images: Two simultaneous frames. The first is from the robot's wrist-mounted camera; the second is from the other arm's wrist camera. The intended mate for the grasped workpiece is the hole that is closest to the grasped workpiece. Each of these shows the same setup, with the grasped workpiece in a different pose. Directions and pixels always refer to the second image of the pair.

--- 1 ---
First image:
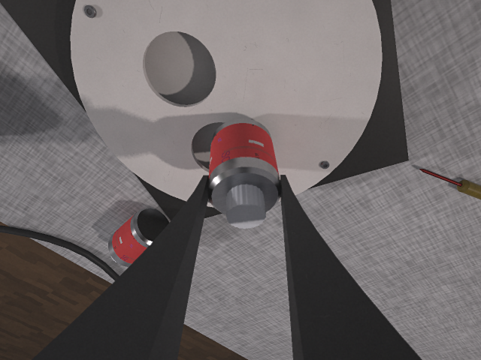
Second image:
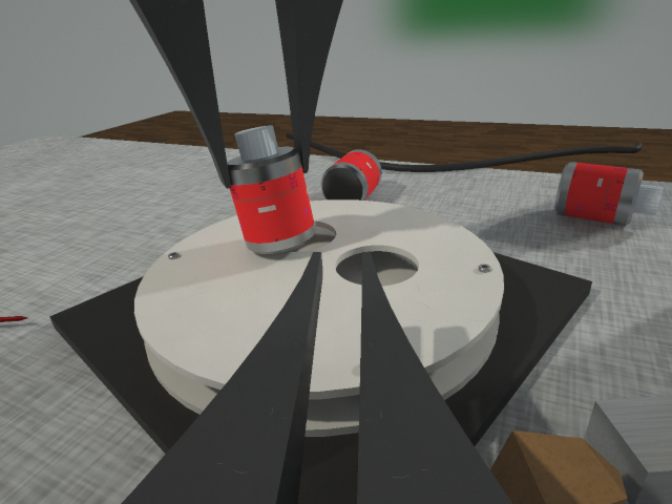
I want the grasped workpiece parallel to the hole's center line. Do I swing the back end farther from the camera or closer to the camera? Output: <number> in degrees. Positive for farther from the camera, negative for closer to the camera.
-5.6

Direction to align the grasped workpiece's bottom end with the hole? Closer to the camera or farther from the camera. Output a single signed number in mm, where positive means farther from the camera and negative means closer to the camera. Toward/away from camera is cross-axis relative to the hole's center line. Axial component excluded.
11

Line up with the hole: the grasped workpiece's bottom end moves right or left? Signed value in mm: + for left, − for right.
-10

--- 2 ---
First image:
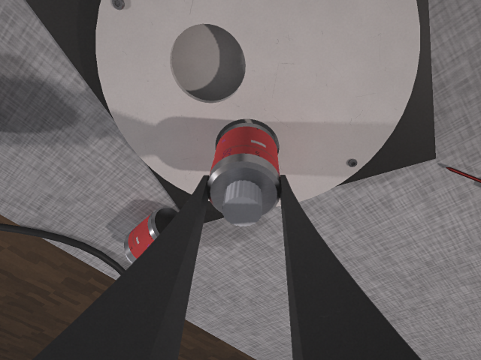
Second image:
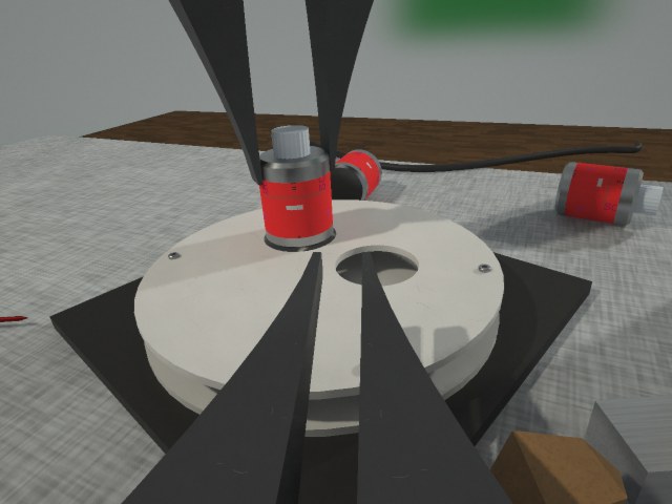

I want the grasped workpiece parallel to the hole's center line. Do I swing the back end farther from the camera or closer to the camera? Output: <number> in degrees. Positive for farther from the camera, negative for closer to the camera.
0.0

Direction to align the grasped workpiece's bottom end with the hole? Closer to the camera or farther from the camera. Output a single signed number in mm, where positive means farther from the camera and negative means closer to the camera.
0

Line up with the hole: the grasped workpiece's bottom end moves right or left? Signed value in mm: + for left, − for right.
0

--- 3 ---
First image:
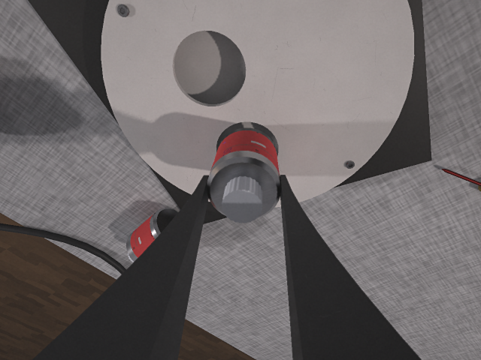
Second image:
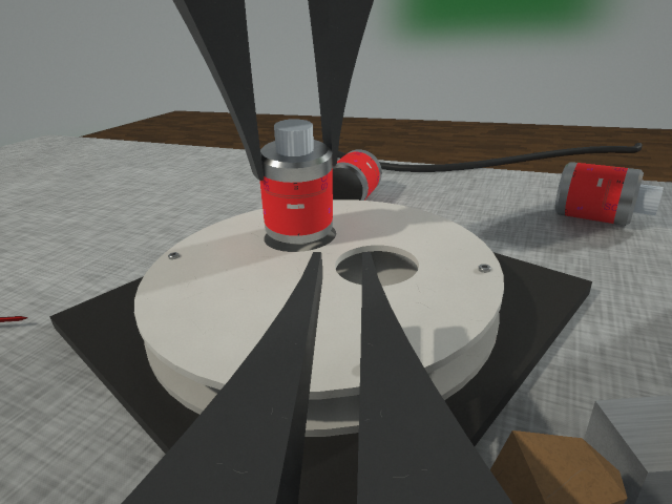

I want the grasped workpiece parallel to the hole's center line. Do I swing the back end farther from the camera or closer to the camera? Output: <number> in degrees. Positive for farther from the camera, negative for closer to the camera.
6.6

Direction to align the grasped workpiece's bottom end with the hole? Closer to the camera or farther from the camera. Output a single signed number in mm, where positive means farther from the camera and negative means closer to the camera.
-1

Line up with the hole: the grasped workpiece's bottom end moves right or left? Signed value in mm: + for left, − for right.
0

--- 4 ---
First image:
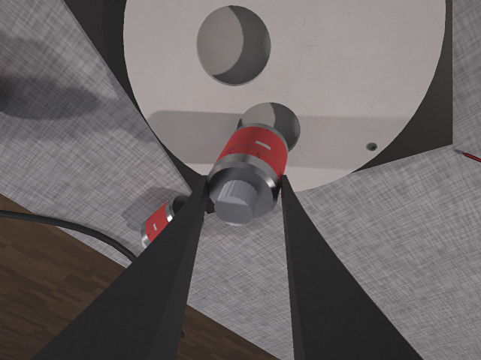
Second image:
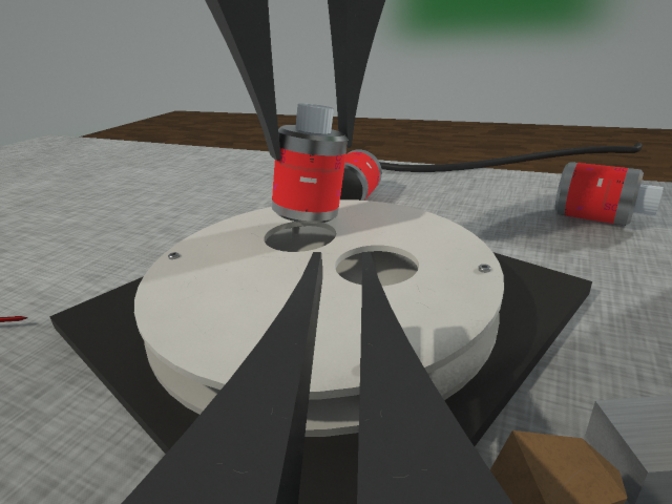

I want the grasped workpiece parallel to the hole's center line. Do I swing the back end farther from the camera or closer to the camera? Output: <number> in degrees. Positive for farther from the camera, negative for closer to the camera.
-4.1

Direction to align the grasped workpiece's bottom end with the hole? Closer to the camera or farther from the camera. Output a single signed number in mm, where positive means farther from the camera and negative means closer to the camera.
-8

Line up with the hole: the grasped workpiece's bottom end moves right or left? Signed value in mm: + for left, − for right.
3

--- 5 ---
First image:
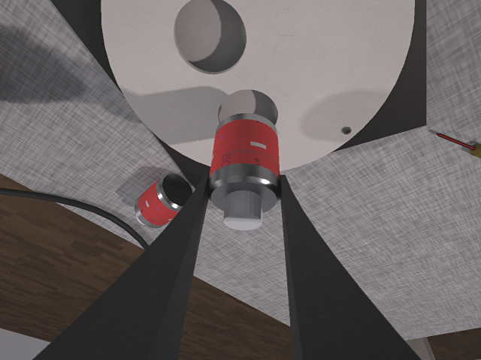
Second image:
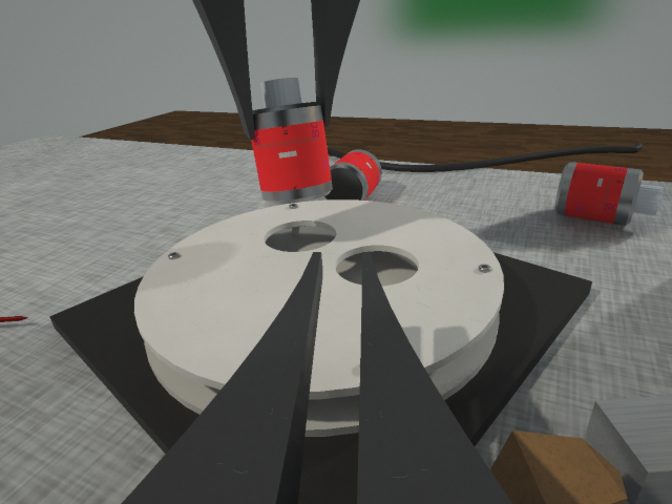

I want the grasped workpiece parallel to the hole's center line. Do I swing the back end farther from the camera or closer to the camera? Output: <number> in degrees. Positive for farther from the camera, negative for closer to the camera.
-11.1

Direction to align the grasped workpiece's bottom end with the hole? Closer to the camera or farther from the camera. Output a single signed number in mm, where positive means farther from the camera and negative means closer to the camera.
2

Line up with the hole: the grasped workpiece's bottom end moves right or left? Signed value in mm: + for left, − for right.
1
